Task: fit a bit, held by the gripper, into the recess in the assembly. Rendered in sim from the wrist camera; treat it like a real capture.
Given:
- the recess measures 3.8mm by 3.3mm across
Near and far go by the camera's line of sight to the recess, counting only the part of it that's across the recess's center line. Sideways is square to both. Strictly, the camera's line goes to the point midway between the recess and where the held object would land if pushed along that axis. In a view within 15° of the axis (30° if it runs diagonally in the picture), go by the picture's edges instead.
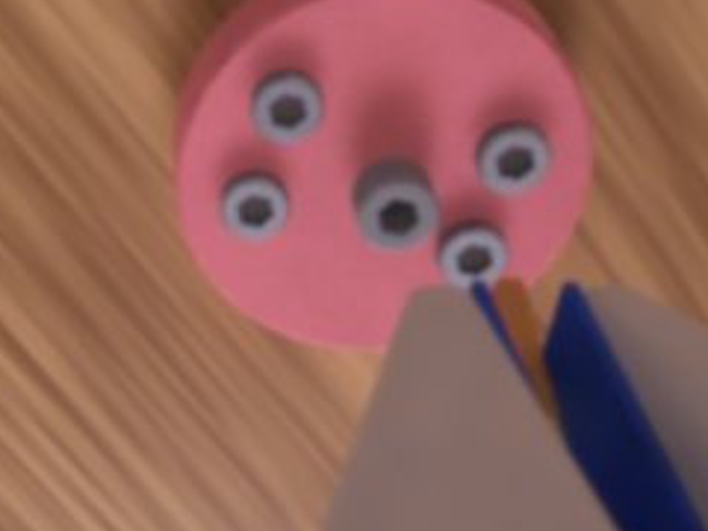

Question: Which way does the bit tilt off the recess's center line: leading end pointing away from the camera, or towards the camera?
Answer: away
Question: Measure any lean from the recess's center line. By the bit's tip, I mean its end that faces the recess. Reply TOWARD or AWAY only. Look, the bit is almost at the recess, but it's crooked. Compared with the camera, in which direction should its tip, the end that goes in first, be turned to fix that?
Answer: TOWARD
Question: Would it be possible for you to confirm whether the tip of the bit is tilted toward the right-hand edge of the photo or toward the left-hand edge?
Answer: It is tilted toward the right-hand edge.
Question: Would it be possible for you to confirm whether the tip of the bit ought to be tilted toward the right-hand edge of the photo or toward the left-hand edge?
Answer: It ought to be tilted toward the left-hand edge.
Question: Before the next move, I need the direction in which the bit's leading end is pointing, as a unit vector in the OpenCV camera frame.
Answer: [0.24, -0.36, 0.90]
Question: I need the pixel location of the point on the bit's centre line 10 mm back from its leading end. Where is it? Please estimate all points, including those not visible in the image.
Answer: (517, 334)
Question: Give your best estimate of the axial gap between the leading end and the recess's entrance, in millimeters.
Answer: 11.9
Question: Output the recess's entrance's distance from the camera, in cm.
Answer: 14.7 cm
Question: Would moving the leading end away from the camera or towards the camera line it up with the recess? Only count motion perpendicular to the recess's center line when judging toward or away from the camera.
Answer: towards
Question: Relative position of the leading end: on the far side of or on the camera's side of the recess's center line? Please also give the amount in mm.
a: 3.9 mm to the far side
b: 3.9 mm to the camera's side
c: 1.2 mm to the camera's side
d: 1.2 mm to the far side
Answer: a
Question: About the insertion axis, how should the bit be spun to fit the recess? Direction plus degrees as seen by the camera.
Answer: CW 10.1°
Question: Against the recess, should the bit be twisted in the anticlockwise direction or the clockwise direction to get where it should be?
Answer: clockwise
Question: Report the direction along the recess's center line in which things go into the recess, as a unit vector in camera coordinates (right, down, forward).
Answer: [0.10, -0.52, 0.85]
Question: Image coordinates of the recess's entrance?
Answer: (398, 217)
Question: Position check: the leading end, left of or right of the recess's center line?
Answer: right
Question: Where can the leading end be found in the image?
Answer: (508, 292)
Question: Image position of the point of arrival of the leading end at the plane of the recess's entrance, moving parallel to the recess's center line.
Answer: (483, 228)
